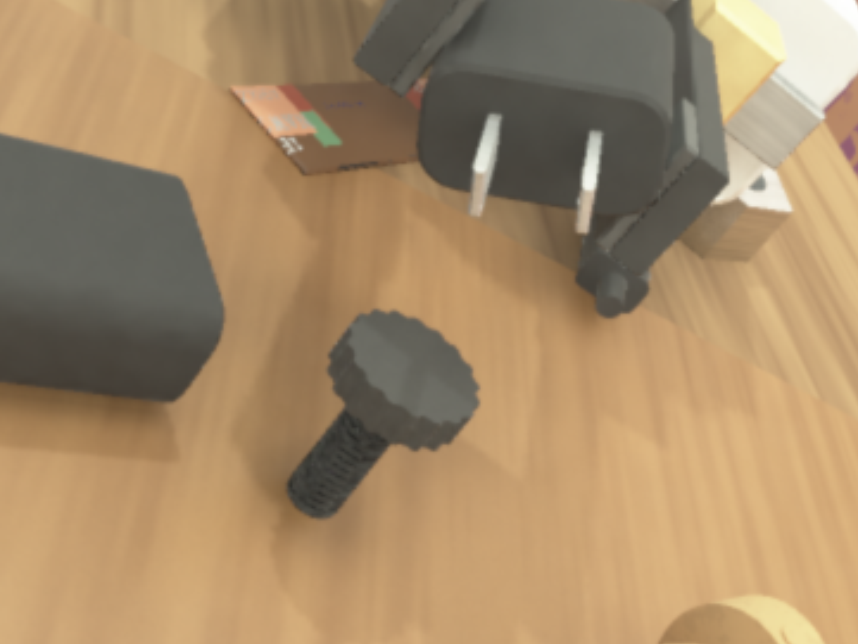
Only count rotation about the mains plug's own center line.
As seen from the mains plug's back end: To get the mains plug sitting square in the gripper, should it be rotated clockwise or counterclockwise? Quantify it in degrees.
counterclockwise, 30°
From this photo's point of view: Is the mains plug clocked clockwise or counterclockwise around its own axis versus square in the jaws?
counterclockwise
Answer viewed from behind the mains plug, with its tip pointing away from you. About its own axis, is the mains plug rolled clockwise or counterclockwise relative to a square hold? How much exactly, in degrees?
clockwise, 30°
